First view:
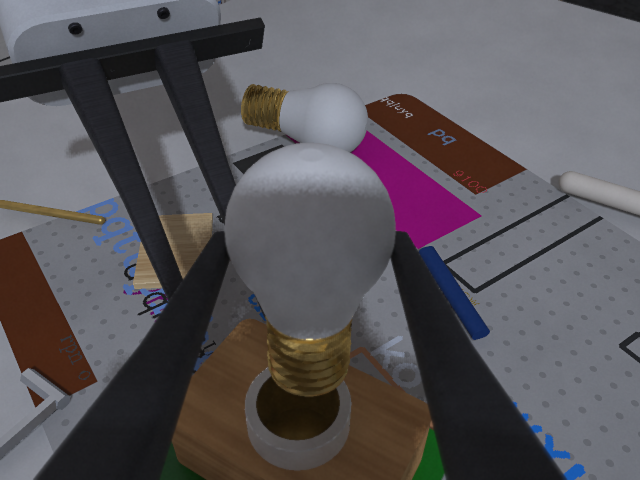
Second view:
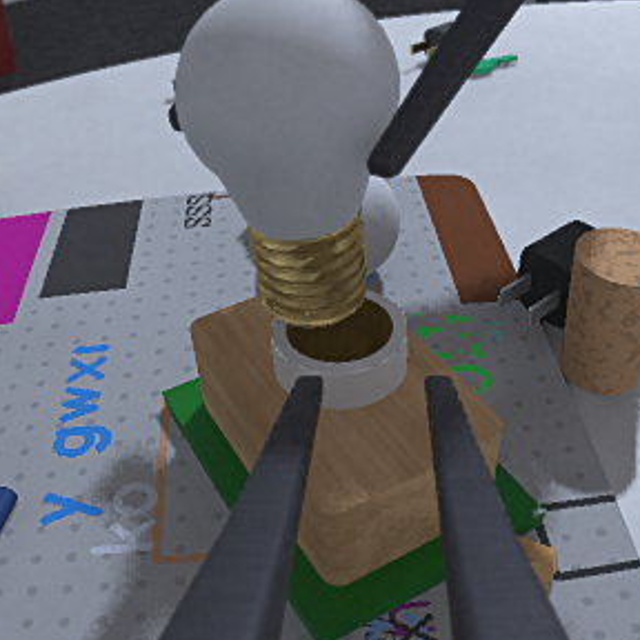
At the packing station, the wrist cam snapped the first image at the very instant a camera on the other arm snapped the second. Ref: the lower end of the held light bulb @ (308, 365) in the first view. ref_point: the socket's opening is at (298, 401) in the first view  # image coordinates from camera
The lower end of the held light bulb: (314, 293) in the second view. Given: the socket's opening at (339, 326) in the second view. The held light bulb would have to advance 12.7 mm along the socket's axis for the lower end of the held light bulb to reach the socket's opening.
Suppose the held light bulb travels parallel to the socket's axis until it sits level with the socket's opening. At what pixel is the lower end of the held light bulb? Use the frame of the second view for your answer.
(317, 334)
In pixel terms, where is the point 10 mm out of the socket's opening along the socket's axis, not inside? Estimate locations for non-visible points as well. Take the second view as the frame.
(337, 294)
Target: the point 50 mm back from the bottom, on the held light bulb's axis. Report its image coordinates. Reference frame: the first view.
(310, 241)
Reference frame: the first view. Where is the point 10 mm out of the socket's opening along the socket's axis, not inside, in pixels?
(297, 384)
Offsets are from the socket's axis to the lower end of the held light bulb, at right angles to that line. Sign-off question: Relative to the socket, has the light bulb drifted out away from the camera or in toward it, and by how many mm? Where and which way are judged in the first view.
Out away from the camera, 4.9 mm
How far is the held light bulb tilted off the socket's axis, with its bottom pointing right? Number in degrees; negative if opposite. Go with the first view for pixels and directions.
-1
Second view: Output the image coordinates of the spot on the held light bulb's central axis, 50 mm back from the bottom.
(289, 106)
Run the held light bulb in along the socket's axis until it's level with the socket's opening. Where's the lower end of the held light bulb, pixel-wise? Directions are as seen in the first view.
(308, 388)
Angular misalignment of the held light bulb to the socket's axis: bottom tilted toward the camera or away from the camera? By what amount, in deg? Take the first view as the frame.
toward, 5 degrees
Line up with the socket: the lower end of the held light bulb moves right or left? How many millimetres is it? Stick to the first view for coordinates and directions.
left, 3.6 mm
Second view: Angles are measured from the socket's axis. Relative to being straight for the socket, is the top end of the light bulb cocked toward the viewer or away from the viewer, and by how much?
Toward the viewer, 4°
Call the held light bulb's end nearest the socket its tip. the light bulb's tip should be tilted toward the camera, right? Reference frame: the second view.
yes
